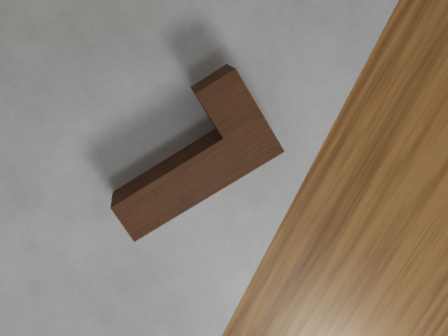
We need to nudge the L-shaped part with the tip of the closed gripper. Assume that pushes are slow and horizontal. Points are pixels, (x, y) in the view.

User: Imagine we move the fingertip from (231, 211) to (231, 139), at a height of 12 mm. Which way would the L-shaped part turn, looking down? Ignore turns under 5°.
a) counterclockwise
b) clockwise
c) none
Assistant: a
